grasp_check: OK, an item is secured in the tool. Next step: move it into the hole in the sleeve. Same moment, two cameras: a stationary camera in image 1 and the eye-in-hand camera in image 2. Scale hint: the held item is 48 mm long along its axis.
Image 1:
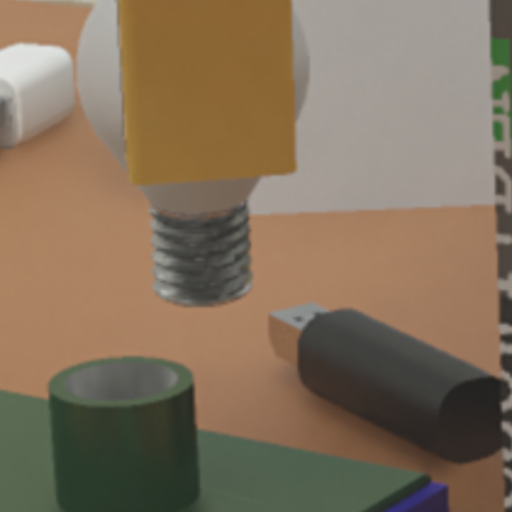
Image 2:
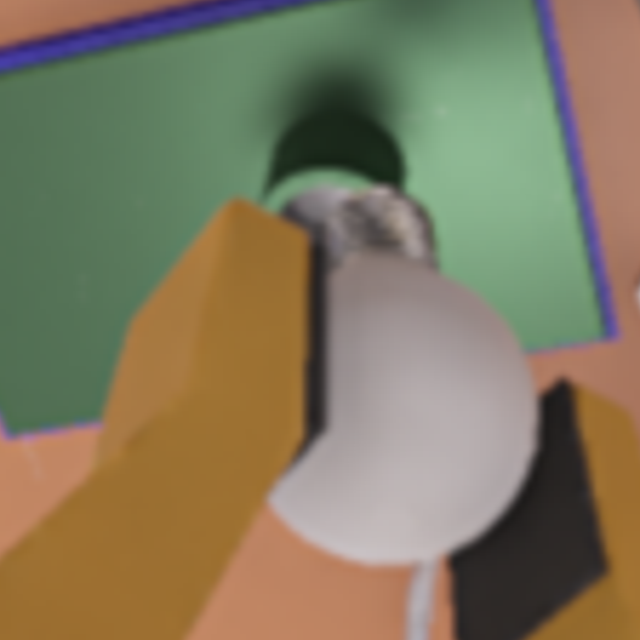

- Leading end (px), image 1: (203, 288)
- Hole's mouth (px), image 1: (120, 380)
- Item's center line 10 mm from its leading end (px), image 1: (200, 221)
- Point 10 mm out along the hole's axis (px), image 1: (116, 312)
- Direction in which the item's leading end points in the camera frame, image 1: [0.06, 0.91, 0.42]
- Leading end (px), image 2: (379, 230)
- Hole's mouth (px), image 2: (329, 235)
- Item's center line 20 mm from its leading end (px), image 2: (384, 335)
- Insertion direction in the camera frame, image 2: [0.08, -0.55, 0.83]
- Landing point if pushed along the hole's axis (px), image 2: (384, 177)
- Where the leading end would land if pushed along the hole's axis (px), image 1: (208, 375)
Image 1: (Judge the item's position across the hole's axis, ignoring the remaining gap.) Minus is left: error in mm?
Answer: 12.0 mm
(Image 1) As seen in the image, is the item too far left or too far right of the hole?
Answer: Too far right
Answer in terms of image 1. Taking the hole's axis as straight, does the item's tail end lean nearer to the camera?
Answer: Yes
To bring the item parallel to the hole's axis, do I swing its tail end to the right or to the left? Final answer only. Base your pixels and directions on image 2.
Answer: Left
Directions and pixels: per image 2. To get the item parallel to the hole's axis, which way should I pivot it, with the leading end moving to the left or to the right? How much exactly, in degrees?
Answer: 4.5° right
